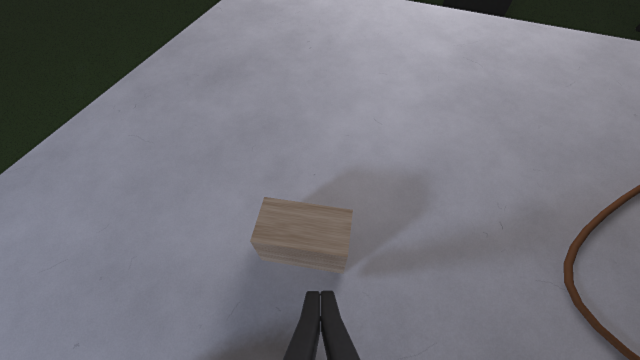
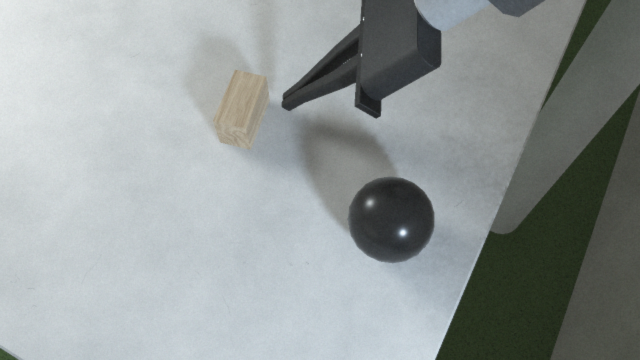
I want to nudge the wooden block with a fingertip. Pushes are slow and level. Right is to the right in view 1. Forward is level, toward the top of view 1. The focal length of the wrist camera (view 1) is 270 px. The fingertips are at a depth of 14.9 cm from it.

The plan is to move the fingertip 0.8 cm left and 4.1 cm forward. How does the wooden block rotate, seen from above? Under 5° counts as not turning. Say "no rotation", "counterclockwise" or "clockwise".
counterclockwise
